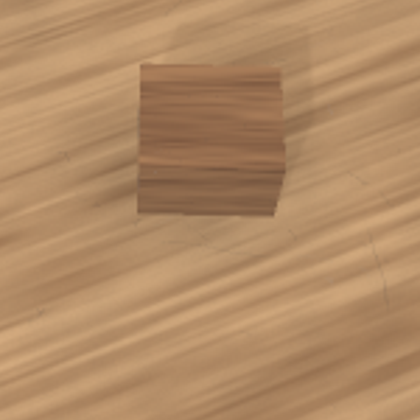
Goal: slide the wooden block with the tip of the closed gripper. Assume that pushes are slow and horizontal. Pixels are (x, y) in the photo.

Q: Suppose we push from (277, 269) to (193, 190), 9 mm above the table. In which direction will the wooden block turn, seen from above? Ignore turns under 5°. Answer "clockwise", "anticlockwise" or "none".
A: clockwise
